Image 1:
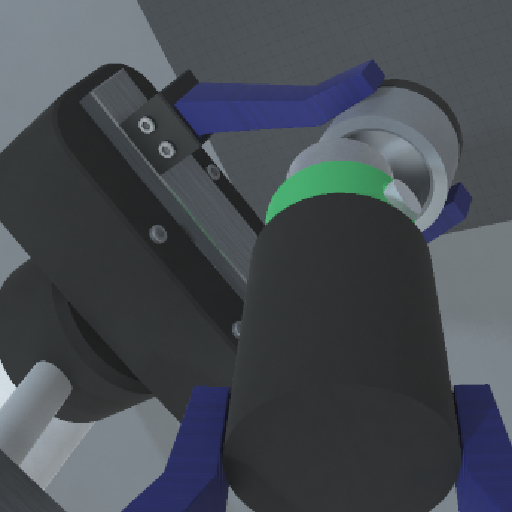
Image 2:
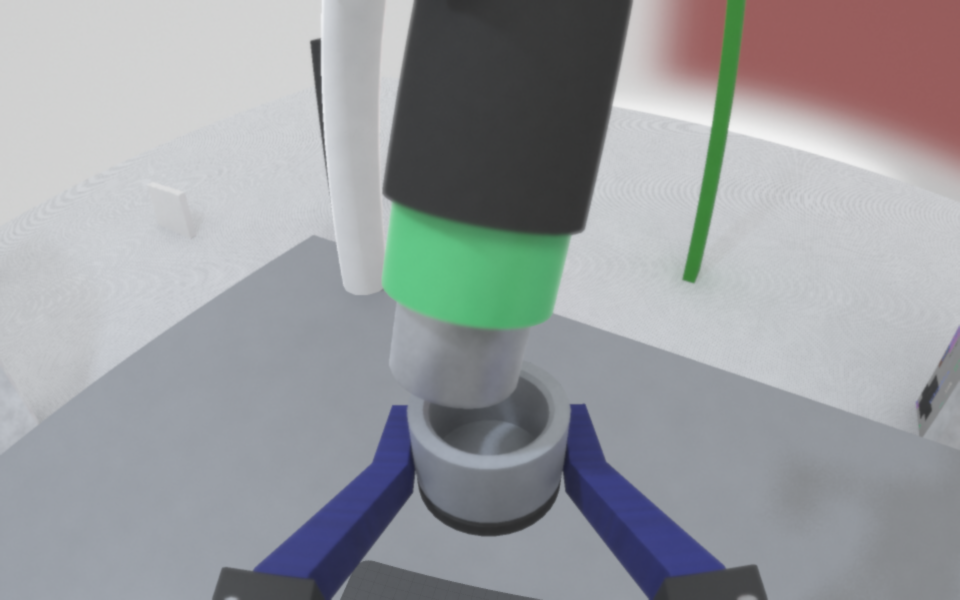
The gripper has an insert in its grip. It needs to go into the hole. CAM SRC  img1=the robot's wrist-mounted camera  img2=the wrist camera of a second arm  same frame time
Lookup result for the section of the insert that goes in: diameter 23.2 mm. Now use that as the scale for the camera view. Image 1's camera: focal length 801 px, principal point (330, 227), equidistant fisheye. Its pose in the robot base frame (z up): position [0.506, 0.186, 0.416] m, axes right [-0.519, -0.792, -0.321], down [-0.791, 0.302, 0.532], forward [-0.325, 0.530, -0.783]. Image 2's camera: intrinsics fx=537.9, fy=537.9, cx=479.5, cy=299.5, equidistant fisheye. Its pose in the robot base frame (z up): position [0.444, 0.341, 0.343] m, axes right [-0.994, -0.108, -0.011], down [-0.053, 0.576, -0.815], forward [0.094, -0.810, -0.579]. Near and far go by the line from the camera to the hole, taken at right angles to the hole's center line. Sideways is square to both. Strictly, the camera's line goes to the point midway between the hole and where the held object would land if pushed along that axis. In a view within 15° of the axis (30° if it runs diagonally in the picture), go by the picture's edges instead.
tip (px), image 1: (340, 184)
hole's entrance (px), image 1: (377, 180)
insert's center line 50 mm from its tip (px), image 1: (341, 340)
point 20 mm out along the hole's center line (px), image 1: (353, 226)
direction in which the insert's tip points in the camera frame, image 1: [0.01, -0.55, 0.83]
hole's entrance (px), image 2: (488, 406)
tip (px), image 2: (452, 374)
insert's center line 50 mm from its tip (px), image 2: (506, 88)
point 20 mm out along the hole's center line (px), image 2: (488, 322)
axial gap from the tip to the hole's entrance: 10 mm
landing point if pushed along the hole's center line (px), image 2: (455, 414)
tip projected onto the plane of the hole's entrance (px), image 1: (352, 163)
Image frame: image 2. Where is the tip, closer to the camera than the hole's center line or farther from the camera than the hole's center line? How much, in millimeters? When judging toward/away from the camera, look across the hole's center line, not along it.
closer, 2 mm
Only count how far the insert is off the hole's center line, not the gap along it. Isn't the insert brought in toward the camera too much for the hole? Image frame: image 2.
Yes
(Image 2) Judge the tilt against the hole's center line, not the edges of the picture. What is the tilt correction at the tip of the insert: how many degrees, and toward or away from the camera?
12° away from the camera
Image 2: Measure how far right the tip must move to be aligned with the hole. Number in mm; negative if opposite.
6
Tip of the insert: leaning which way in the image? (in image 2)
Left
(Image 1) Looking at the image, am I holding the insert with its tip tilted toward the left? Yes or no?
Yes
